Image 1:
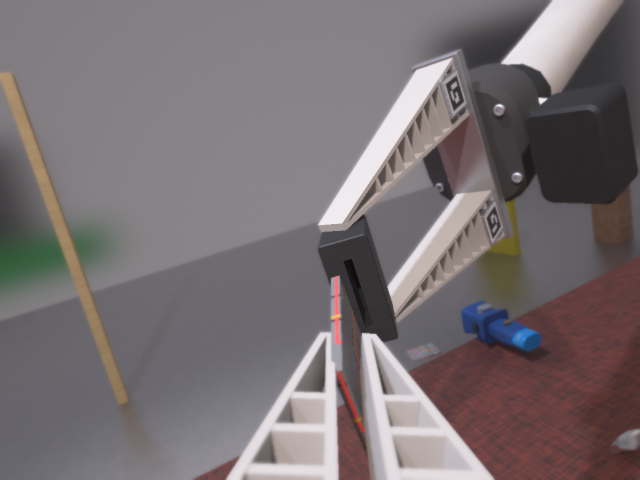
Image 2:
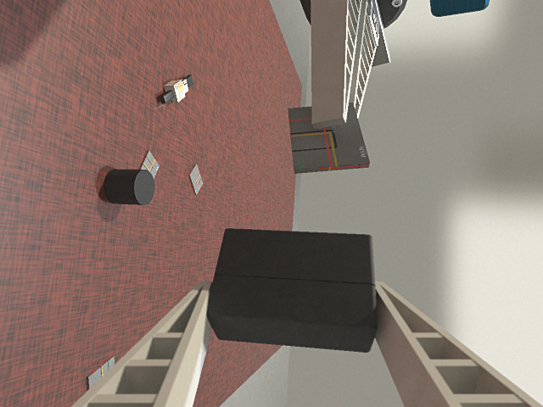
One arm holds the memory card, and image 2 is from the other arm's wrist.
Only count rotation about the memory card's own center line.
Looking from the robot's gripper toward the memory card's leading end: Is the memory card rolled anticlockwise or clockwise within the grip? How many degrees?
anticlockwise, 20 degrees
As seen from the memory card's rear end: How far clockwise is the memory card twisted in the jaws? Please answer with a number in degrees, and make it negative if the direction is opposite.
-20
